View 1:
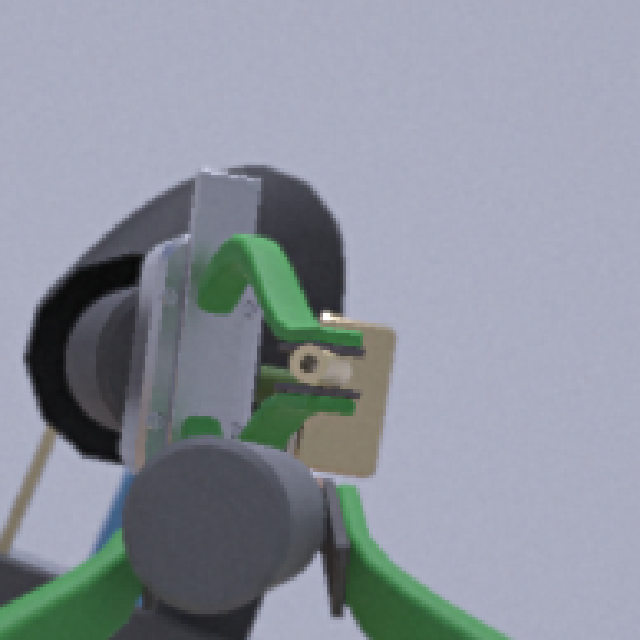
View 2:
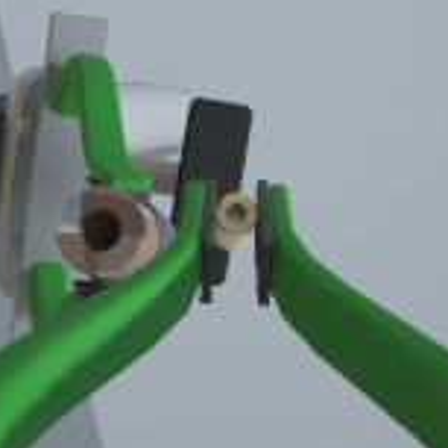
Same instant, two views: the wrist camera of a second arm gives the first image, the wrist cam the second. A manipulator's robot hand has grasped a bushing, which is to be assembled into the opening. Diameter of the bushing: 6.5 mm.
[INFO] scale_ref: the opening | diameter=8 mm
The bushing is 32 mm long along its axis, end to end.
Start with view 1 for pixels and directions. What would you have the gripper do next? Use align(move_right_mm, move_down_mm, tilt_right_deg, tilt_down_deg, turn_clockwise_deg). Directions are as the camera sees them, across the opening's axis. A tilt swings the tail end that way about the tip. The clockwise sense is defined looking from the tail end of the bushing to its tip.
align(-3.5, 24.6, -1, 4, 0)
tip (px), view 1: (309, 364)
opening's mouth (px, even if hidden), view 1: (285, 512)
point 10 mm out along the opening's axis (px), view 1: (295, 511)
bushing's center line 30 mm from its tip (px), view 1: (333, 371)
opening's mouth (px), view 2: (100, 230)
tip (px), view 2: (231, 232)
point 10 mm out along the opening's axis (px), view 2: (91, 225)
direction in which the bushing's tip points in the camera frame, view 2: [-0.04, 0.28, 0.96]

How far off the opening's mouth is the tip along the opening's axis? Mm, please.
Unclear at this size: probably 0 to 11 mm. A closer look would settle it.
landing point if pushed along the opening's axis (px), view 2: (232, 233)
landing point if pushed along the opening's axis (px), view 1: (306, 361)

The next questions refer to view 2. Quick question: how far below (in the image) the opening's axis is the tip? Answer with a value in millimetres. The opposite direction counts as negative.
0.7
